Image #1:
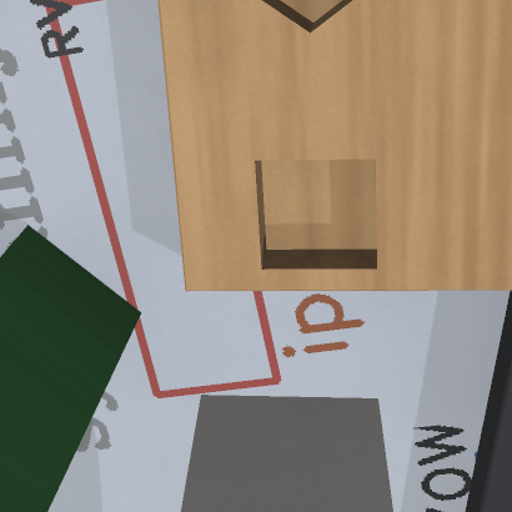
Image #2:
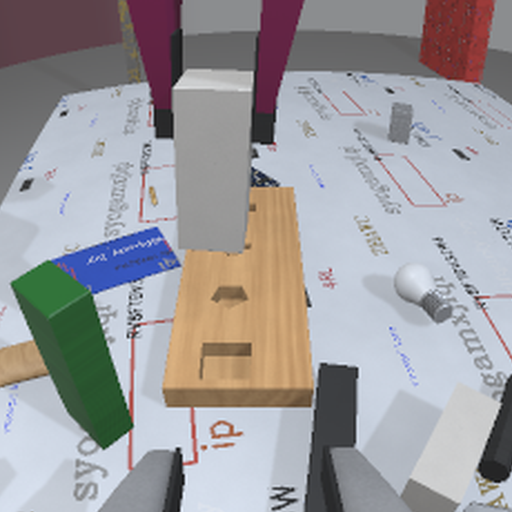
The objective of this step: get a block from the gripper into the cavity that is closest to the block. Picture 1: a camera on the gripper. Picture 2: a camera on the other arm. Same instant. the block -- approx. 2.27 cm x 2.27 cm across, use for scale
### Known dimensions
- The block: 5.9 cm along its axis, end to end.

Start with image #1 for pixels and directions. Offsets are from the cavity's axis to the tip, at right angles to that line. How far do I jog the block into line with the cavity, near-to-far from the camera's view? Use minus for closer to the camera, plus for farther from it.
-5.5 mm
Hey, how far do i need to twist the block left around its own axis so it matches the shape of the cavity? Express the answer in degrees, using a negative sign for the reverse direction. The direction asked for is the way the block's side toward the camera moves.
+4
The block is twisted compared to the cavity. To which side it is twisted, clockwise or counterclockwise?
Clockwise
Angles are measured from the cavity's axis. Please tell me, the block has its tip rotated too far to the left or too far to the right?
Too far to the left.
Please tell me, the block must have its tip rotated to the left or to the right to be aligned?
To the right.
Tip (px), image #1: (288, 467)
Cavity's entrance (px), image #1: (317, 215)
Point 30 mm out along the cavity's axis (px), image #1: (307, 282)
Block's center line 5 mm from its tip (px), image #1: (287, 492)
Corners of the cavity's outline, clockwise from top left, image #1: (254, 160), (375, 158), (377, 268), (261, 269)
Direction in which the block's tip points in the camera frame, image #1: [0.01, -0.37, 0.93]
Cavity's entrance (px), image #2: (225, 360)
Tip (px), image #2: (214, 234)
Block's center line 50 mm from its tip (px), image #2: (216, 105)
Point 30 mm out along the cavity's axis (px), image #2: (222, 312)
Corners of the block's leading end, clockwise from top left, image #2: (189, 216), (248, 220), (243, 254), (178, 249)
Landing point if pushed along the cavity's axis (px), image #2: (225, 368)
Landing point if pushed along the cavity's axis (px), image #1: (318, 241)
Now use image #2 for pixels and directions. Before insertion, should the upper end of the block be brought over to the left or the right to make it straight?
left
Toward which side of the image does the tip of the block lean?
Left
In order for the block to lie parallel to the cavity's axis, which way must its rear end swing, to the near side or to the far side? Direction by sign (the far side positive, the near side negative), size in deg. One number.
+1
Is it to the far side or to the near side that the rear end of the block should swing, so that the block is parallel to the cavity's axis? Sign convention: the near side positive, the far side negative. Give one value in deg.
-1
